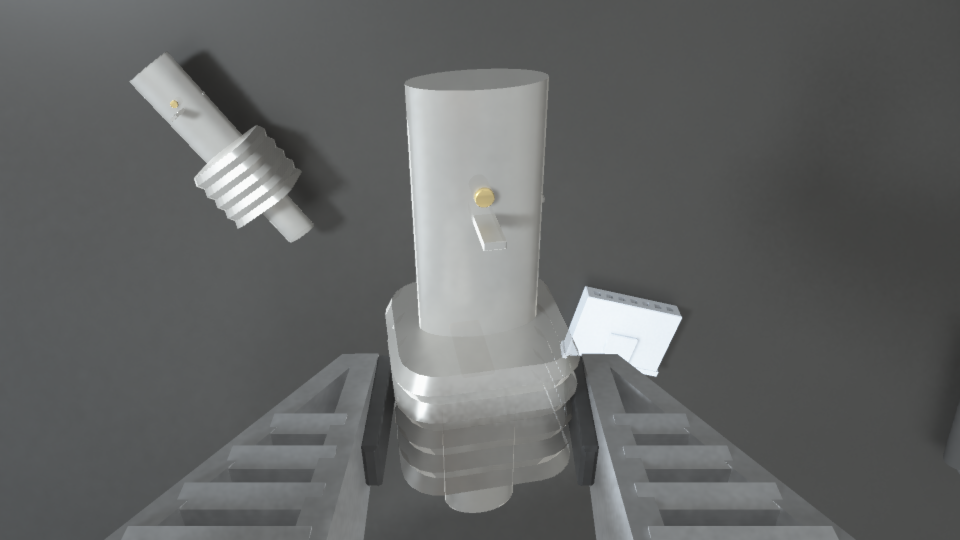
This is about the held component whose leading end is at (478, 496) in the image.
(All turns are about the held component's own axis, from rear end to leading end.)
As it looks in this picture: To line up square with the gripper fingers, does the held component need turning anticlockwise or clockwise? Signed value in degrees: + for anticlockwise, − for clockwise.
-11

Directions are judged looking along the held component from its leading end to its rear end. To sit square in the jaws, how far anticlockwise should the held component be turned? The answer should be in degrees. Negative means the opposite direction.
11

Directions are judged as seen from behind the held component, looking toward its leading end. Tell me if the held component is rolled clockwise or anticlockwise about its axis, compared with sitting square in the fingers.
Anticlockwise

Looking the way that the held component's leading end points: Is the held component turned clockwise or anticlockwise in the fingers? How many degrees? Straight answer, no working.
11° anticlockwise
